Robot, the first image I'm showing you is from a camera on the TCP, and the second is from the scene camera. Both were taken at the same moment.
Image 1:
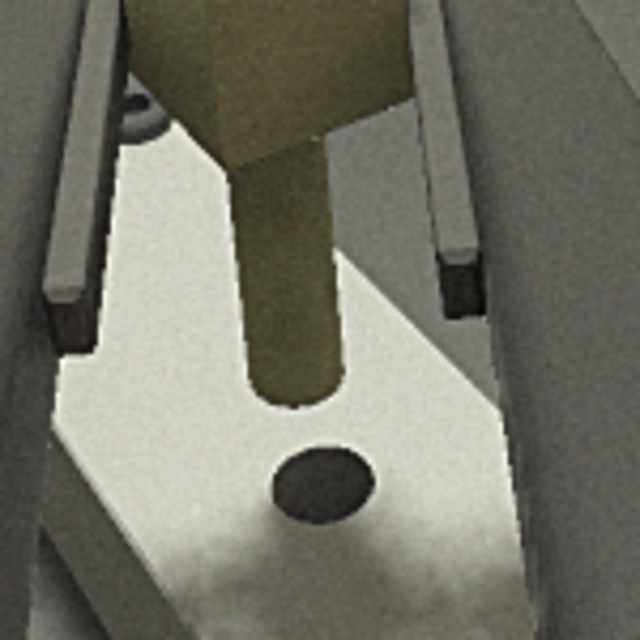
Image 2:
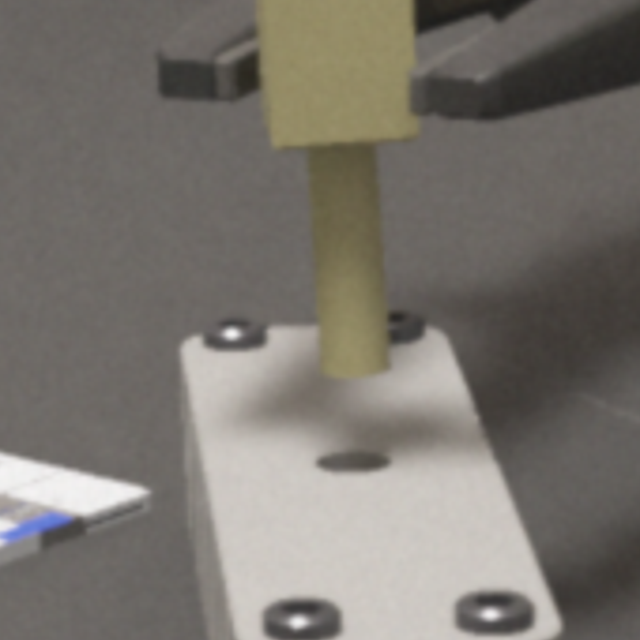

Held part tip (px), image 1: (296, 374)
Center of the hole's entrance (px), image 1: (322, 483)
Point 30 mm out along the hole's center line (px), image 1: (269, 116)
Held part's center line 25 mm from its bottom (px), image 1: (265, 53)
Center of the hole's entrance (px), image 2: (353, 462)
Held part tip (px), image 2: (355, 368)
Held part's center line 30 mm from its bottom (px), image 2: (335, 50)
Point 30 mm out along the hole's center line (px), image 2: (344, 148)
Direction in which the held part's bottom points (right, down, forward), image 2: [0.09, 0.97, 0.21]
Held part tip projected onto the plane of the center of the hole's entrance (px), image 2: (358, 464)
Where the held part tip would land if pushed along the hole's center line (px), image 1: (312, 479)

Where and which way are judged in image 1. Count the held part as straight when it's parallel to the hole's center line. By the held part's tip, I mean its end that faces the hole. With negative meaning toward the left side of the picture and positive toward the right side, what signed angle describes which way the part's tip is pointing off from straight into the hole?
-2°

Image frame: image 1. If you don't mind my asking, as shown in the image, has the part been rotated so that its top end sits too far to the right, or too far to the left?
Its top end sits 2° too far to the right.
